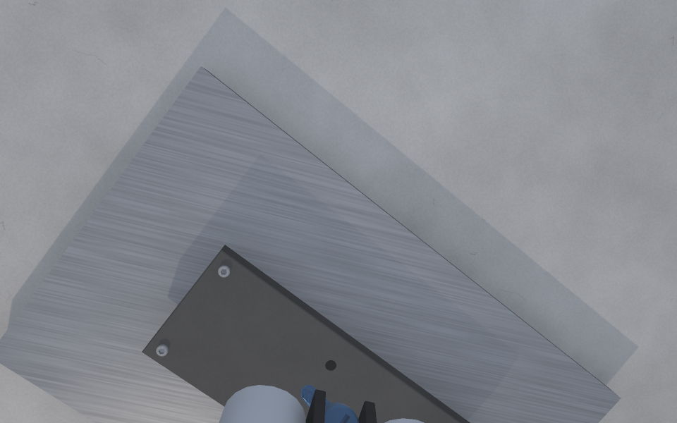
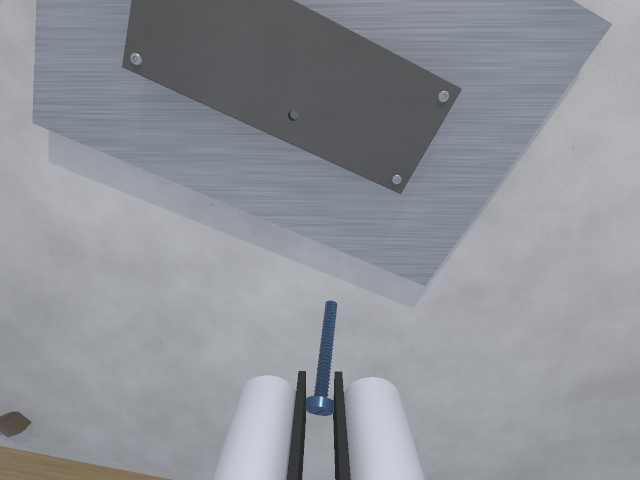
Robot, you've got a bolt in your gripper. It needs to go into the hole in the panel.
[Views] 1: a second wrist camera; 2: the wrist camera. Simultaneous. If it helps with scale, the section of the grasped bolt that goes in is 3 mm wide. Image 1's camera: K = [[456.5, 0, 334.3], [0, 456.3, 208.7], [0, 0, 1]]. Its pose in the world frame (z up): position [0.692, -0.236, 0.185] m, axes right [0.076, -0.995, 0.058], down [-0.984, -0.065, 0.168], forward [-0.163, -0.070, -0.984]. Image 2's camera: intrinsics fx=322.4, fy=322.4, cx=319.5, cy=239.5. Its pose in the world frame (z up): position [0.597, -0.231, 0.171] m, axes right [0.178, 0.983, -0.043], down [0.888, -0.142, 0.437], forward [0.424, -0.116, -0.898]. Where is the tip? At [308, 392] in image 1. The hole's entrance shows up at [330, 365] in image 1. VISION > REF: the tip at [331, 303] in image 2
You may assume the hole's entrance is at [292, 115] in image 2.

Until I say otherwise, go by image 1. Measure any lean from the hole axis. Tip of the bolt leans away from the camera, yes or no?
Yes
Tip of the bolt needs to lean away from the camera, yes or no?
No
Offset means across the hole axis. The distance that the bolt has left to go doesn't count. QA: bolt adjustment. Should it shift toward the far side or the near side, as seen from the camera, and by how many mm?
Far side, 39.5 mm
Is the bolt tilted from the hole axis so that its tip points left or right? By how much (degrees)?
11° left
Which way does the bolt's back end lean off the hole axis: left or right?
Right
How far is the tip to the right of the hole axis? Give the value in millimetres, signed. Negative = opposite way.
-6.0
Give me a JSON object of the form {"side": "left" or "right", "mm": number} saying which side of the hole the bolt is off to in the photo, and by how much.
{"side": "left", "mm": 6.0}
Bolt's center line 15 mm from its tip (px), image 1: [325, 411]
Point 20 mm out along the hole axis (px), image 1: [333, 395]
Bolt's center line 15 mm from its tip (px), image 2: [324, 364]
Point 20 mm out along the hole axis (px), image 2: [286, 120]
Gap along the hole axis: 81.6 mm
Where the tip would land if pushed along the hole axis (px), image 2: [333, 197]
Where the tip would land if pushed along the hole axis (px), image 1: [307, 265]
